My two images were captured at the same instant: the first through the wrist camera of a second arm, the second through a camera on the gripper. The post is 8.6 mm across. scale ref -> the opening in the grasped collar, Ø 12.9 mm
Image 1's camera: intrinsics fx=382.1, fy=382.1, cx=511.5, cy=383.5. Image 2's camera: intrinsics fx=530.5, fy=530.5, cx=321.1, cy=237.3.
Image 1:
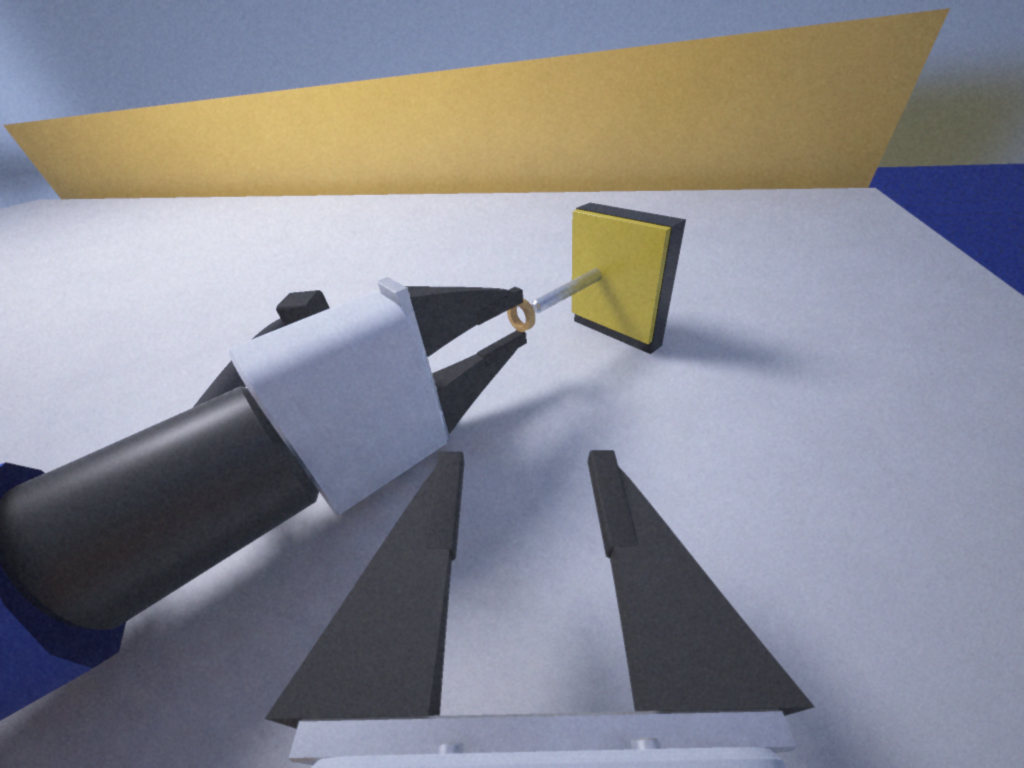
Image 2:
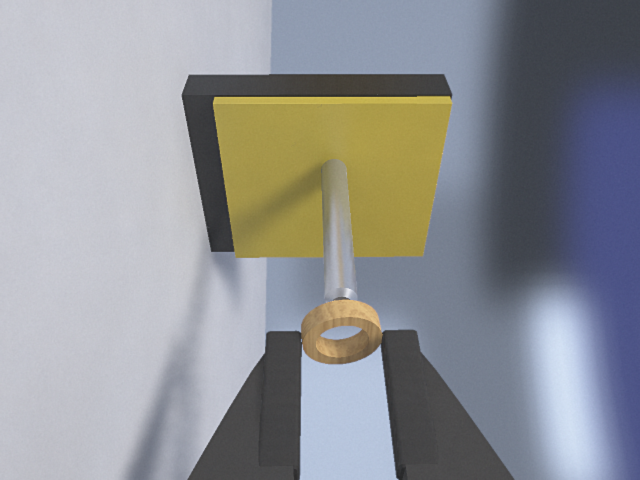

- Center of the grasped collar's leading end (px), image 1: (524, 313)
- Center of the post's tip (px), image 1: (534, 308)
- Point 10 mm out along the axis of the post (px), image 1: (521, 314)
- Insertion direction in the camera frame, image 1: [0.74, -0.48, 0.47]
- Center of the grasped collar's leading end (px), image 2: (339, 324)
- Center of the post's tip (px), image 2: (341, 303)
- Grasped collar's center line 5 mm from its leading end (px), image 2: (342, 340)
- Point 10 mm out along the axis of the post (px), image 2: (343, 334)
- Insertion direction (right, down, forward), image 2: [-0.02, -0.68, 0.73]
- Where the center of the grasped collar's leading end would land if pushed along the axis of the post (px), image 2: (338, 301)
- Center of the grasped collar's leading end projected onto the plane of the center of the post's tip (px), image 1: (533, 308)
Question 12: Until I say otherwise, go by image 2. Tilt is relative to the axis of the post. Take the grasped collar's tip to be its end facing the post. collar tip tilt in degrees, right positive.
-5
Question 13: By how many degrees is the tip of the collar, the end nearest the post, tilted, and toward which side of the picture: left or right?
5° to the left
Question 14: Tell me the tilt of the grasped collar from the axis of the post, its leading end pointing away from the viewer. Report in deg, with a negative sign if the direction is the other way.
-1
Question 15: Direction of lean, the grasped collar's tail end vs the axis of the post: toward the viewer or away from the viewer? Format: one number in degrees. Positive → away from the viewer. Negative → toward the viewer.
1
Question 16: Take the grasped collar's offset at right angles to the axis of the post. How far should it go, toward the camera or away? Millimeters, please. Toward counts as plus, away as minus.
-1 mm
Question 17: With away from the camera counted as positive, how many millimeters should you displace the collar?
1 mm
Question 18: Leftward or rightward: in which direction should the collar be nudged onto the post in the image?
Rightward
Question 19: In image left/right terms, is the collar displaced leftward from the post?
Yes
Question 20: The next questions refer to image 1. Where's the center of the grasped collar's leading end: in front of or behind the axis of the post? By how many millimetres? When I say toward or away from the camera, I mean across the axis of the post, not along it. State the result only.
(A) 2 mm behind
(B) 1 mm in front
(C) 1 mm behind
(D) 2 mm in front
C
